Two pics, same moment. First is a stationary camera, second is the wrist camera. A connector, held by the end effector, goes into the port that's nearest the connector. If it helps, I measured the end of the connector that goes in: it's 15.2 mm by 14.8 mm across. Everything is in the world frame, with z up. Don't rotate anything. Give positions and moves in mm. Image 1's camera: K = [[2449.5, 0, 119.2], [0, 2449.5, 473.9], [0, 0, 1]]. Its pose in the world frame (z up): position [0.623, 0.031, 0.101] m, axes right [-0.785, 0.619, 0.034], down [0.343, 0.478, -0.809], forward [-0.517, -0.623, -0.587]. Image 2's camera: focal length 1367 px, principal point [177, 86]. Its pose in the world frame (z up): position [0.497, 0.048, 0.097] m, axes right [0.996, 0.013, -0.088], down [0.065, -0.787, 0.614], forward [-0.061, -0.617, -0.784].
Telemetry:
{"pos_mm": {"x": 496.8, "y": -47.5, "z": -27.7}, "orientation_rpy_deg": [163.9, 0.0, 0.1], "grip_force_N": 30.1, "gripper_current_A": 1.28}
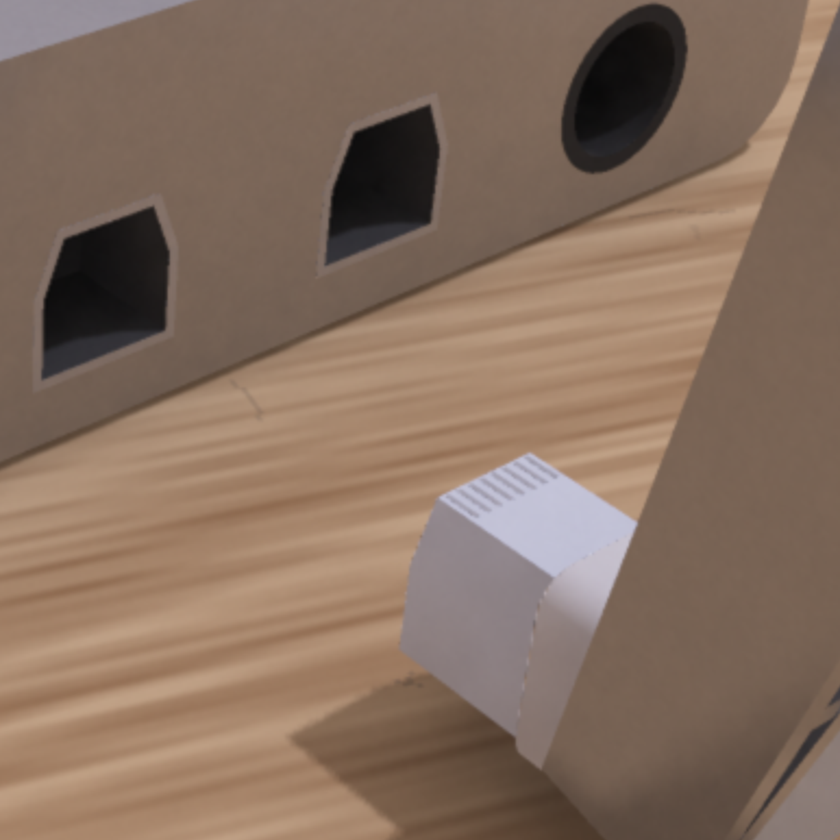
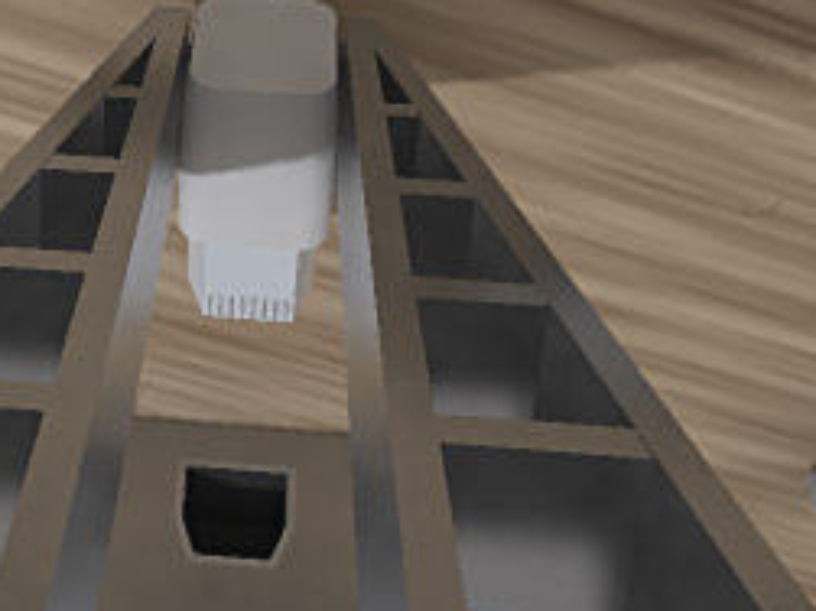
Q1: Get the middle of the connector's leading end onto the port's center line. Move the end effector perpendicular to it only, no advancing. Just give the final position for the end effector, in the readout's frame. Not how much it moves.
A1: {"x": 496.8, "y": -47.5, "z": -27.7}
